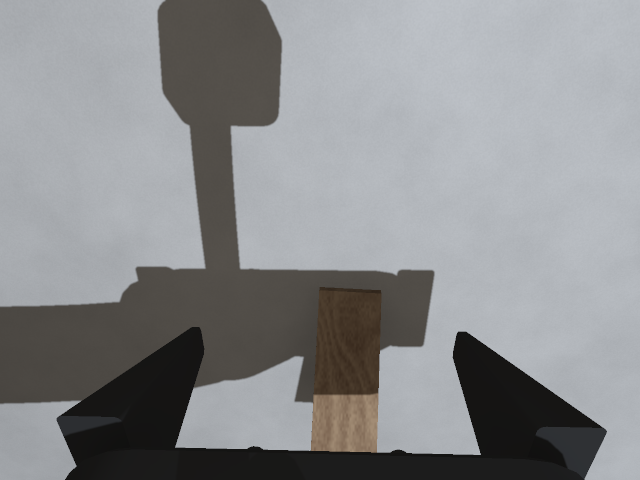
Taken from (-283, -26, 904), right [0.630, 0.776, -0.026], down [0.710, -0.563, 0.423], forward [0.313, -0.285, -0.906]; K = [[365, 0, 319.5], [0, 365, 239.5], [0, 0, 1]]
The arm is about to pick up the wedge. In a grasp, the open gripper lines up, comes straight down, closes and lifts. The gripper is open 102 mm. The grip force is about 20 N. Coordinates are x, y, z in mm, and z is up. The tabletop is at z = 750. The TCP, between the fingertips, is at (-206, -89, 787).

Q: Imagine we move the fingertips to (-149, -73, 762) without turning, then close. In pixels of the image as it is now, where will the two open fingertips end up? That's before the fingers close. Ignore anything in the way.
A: (322, 361) and (526, 365)

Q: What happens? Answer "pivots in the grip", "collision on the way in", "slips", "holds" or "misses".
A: collision on the way in

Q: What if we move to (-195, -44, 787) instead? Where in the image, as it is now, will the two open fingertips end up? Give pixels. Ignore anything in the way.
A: (303, 299) and (575, 303)

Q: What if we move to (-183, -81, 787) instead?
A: (254, 364) and (498, 368)

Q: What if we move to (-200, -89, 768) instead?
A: (225, 319) and (448, 322)

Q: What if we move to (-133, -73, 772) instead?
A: (341, 394) and (550, 399)
